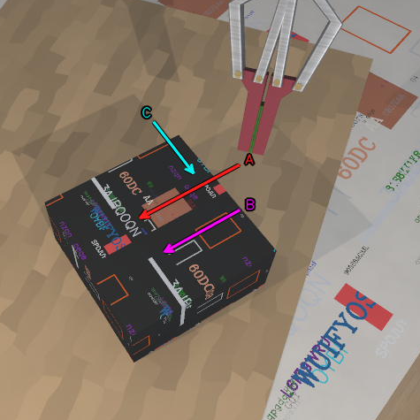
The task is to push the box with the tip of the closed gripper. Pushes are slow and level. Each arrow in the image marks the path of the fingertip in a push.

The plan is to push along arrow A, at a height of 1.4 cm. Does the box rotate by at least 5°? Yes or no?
Yes
